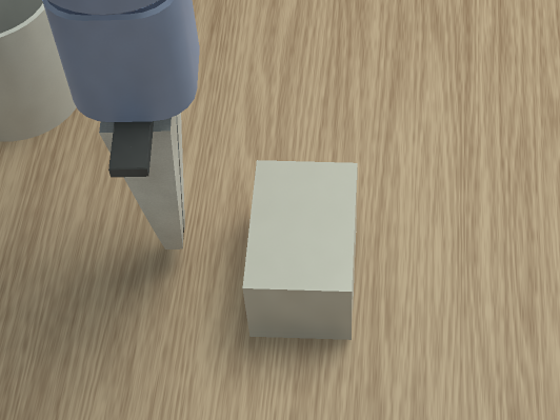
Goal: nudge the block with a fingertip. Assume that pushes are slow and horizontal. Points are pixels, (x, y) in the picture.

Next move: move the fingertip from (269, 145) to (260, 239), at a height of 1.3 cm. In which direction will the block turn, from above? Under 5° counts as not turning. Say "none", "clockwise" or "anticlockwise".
anticlockwise

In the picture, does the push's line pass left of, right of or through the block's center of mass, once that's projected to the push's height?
Left of it

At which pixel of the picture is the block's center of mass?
(303, 249)

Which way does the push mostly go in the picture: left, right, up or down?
down
